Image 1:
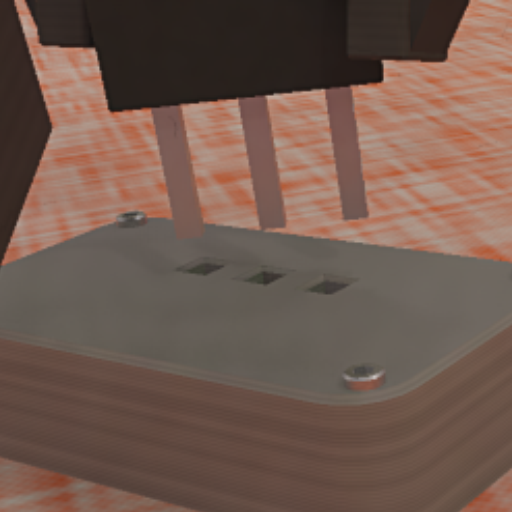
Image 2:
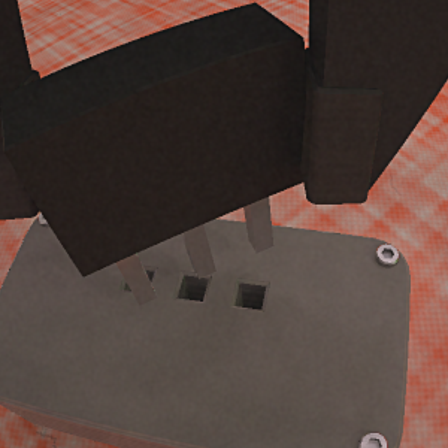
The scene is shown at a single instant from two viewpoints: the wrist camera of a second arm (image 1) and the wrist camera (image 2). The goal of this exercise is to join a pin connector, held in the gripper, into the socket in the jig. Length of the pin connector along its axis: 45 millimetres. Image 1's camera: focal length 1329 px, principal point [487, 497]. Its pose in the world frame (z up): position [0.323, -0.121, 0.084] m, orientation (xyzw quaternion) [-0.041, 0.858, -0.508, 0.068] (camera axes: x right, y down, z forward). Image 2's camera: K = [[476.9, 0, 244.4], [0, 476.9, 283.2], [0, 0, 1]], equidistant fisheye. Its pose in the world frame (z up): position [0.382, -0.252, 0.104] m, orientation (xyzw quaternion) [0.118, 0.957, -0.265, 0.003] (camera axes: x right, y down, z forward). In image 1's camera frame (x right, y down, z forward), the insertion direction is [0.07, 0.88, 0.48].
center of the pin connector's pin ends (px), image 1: [273, 225]
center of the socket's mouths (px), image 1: [263, 274]
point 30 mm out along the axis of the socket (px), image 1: [229, 67]
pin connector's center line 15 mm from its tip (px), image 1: [256, 120]
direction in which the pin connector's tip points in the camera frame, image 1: [0.10, 0.90, 0.43]
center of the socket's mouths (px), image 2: [192, 286]
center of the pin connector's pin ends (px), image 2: [203, 268]
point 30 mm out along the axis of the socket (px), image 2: [161, 187]
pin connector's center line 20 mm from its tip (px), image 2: [181, 195]
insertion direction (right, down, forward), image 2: [0.07, 0.51, 0.86]
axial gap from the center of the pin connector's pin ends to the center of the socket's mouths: 7.8 mm
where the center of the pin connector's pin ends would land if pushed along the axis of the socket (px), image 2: [209, 289]
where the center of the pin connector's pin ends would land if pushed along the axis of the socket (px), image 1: [281, 277]
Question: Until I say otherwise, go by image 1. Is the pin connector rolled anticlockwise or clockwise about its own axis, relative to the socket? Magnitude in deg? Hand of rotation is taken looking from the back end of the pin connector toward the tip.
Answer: 36° anticlockwise
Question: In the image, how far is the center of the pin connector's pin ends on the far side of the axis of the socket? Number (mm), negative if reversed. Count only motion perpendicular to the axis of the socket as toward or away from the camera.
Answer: -2.5
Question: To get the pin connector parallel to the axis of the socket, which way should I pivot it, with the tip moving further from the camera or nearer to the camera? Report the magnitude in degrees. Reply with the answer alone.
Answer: 3° further
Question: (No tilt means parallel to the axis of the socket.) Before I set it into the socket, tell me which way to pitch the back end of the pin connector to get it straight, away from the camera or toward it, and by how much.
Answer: Toward the camera by 3°
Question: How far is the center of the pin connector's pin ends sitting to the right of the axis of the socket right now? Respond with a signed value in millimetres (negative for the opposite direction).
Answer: 2.6
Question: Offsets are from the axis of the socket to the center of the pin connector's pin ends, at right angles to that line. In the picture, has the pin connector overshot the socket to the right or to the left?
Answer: It has overshot to the right.
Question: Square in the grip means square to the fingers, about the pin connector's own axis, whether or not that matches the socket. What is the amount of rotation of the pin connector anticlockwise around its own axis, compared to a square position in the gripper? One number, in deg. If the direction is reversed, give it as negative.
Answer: 24
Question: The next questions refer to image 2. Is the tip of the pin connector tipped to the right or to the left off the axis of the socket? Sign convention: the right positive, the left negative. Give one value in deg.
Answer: 1
